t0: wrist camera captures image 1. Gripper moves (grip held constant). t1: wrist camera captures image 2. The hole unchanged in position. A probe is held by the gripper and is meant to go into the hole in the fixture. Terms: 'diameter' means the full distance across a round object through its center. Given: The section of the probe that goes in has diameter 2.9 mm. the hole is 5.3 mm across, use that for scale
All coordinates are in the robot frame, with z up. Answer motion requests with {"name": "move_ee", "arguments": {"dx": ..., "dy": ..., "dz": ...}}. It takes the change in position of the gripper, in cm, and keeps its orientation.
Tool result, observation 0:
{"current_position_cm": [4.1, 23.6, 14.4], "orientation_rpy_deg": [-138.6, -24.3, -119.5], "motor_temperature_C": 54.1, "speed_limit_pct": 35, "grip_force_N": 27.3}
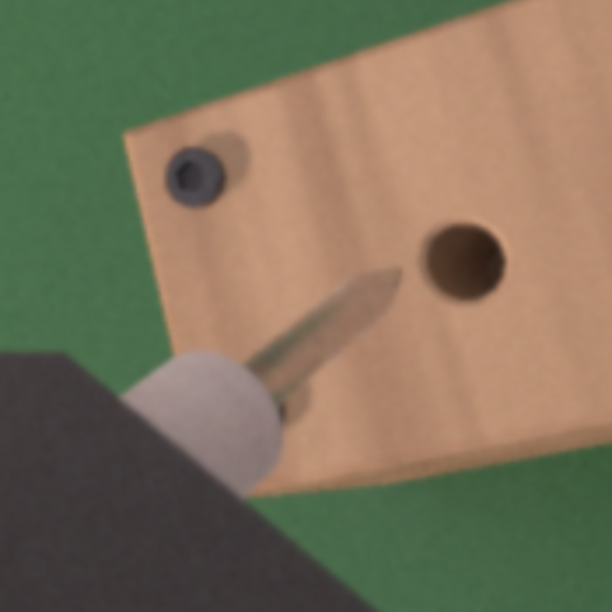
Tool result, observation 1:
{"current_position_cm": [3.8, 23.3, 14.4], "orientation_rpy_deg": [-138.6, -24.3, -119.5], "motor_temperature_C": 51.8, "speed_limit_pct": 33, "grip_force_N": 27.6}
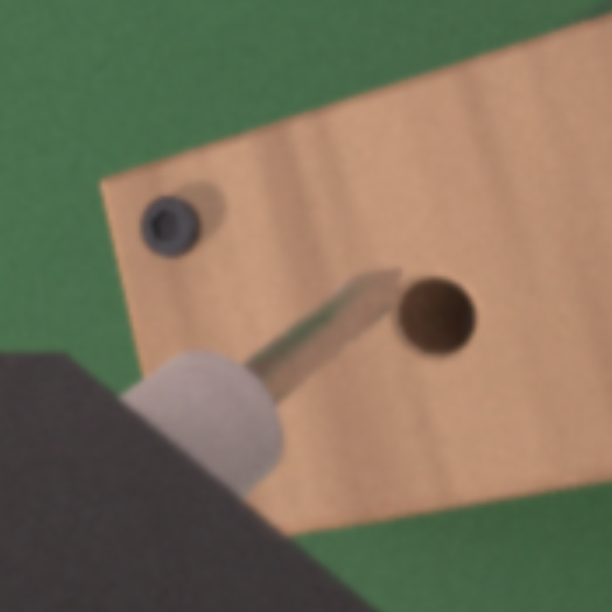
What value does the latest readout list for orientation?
[-138.6, -24.3, -119.5]

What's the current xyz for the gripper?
[3.8, 23.3, 14.4]
